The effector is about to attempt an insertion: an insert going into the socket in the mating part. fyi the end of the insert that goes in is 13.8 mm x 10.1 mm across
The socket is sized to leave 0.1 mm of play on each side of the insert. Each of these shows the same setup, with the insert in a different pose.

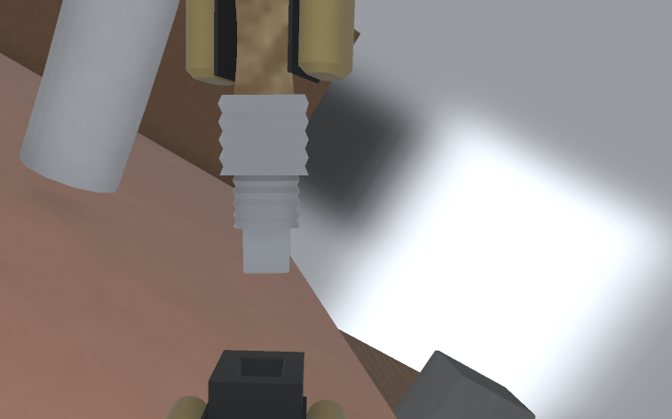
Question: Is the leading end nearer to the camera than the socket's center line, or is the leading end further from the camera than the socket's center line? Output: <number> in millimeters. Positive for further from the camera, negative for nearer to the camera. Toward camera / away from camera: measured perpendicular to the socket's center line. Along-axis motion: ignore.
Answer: 4
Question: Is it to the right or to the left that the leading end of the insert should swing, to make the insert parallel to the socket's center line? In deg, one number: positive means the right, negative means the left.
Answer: -1
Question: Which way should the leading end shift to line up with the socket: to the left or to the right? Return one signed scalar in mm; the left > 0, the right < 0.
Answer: 2
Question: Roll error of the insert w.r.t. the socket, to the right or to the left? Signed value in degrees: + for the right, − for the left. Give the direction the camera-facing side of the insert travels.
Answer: 2
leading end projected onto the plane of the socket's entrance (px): (266, 360)
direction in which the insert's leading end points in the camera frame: [0.00, 0.99, 0.17]
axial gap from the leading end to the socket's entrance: 22 mm

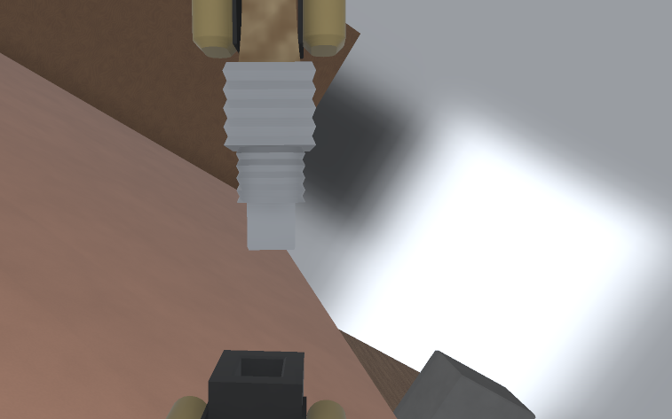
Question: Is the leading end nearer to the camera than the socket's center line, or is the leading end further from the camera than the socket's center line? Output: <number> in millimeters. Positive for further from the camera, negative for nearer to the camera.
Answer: 0
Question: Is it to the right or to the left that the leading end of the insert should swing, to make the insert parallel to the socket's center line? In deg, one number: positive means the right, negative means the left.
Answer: -1
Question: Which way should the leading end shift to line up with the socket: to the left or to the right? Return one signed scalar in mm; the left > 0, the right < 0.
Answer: 2
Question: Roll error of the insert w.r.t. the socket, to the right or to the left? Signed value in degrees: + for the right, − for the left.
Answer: 3
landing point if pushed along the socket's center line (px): (270, 366)
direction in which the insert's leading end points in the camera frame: [0.01, 0.99, 0.13]
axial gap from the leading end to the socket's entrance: 28 mm

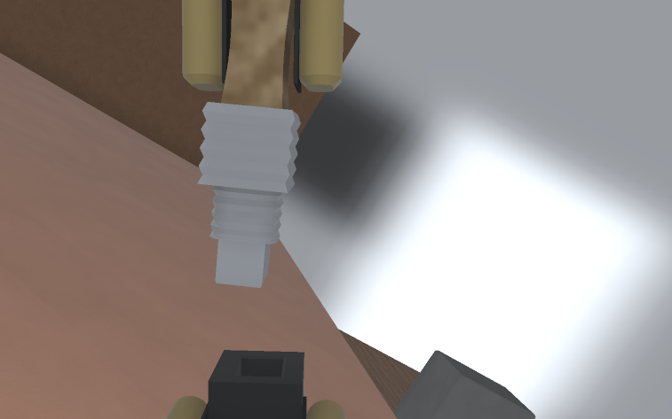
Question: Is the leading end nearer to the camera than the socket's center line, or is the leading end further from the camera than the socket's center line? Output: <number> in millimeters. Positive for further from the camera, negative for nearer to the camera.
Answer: 1
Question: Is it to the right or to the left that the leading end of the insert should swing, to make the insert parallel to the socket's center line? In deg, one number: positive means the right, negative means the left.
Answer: 4
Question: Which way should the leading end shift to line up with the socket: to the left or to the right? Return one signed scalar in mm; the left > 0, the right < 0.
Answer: -4
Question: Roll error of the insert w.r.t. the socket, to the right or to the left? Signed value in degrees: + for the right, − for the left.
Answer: -1
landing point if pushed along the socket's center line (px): (242, 364)
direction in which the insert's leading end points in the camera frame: [-0.10, 0.98, 0.20]
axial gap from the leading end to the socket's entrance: 20 mm

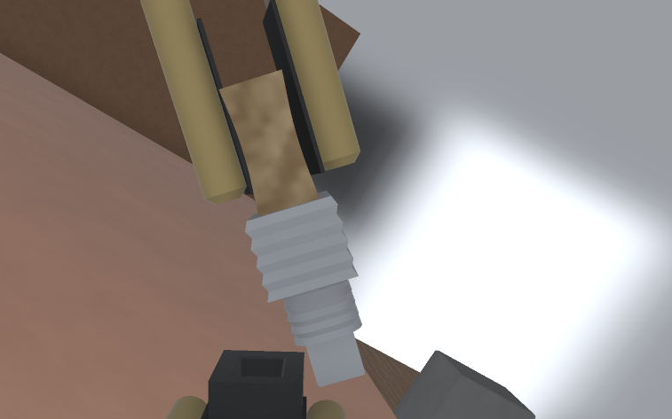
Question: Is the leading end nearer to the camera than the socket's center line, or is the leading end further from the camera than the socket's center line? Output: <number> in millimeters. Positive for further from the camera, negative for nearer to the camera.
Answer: -7
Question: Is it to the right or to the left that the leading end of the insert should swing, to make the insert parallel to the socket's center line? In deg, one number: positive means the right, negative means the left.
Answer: -18
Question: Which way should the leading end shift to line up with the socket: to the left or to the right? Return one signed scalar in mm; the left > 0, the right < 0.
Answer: 18
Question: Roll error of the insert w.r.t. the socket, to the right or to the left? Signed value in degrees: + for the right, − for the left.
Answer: 1
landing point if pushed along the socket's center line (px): (340, 378)
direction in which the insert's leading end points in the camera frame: [0.29, 0.95, 0.14]
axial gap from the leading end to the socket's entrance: 2 mm

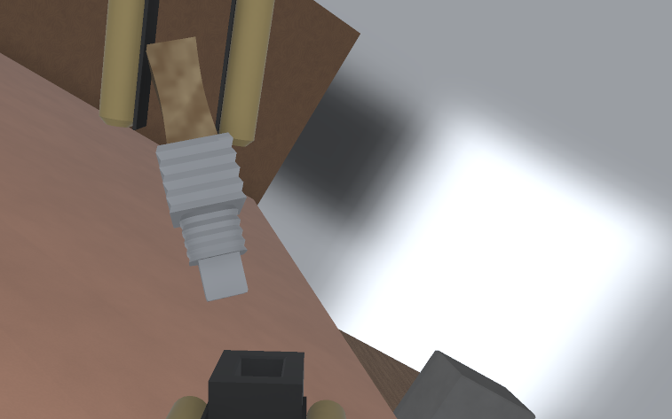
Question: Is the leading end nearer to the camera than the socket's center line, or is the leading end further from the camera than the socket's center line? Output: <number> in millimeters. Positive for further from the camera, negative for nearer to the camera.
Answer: 16
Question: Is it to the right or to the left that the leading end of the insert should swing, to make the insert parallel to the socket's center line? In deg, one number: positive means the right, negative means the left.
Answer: -13
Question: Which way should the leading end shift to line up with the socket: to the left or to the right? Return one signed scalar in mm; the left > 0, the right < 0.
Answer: -8
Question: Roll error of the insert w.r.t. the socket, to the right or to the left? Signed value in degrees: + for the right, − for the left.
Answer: 12
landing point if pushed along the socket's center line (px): (226, 346)
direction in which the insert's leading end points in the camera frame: [0.23, 0.97, -0.04]
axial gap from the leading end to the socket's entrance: 13 mm

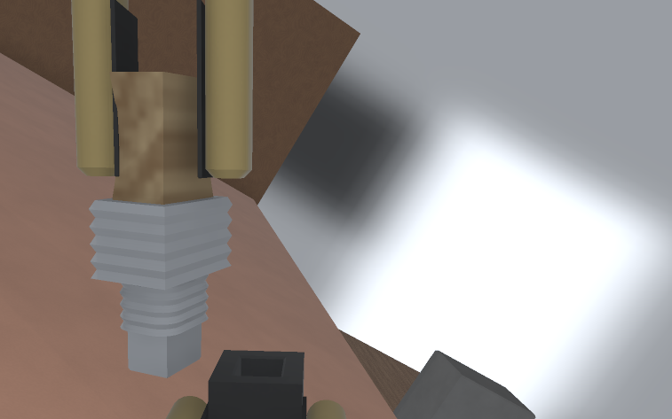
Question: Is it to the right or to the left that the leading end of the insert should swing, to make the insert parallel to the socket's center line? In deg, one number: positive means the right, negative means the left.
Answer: 1
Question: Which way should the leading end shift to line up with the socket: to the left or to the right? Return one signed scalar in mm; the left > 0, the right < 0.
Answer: -21
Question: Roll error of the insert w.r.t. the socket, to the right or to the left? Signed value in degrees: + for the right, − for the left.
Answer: -21
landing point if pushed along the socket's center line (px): (165, 367)
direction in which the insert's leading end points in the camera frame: [-0.04, 0.98, 0.21]
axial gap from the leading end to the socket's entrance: 1 mm

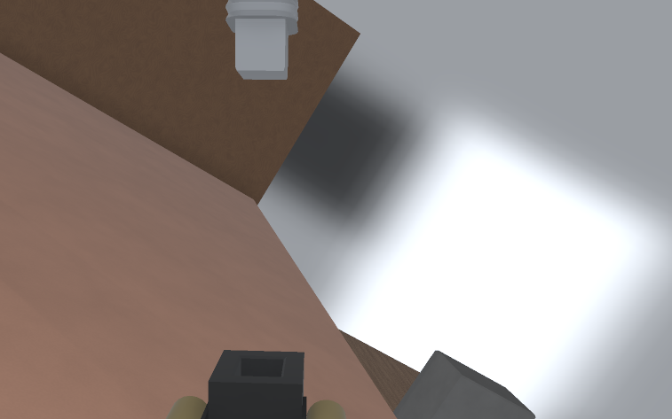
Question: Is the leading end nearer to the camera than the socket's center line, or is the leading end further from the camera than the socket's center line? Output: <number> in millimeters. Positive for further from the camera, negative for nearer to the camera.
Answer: 0
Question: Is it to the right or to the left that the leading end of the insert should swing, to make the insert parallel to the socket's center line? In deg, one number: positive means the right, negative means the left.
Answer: 0
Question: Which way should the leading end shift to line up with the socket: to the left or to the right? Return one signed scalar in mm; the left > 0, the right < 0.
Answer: 0
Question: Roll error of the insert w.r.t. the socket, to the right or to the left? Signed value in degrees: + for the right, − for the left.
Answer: 0
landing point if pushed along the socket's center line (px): (259, 365)
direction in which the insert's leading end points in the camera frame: [-0.02, 0.99, 0.15]
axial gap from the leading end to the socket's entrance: 65 mm

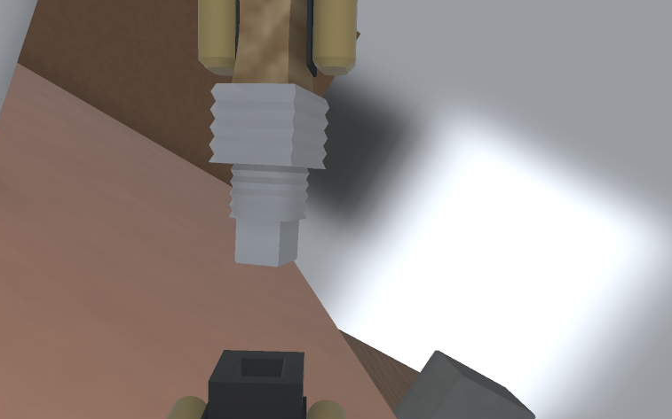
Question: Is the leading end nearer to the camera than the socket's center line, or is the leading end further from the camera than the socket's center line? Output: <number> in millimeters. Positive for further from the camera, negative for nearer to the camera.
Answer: 2
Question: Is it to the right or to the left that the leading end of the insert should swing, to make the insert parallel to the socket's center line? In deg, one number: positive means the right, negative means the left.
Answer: 2
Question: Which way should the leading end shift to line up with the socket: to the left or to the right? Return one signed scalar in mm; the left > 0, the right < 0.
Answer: 1
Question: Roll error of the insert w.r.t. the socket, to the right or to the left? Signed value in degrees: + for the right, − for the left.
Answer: -16
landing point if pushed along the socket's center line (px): (265, 362)
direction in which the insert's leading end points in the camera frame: [-0.05, 0.99, 0.14]
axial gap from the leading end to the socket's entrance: 24 mm
